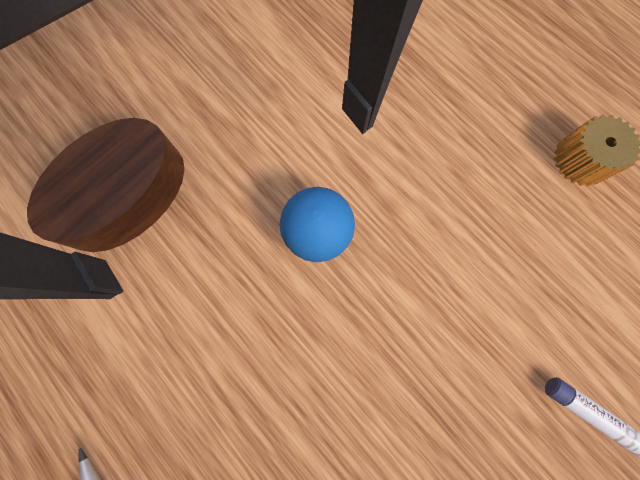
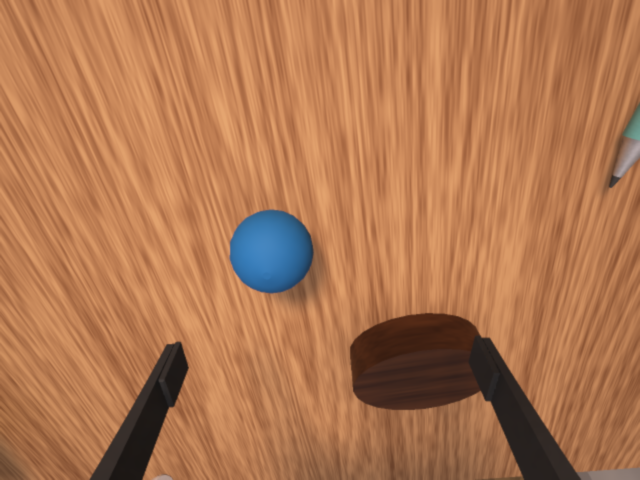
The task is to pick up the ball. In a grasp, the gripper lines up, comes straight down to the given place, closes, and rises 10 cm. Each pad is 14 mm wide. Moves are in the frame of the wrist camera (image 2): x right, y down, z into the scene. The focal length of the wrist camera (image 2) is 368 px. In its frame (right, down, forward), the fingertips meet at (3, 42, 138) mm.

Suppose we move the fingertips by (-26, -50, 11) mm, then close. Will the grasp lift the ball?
No

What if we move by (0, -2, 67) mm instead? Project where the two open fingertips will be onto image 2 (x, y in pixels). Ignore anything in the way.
(229, 314) and (421, 309)

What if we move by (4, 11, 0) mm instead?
(195, 382) and (481, 376)

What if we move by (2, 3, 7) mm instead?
(197, 355) and (468, 350)

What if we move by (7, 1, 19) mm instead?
(217, 341) and (469, 336)

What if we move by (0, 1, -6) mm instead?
(179, 361) and (478, 355)
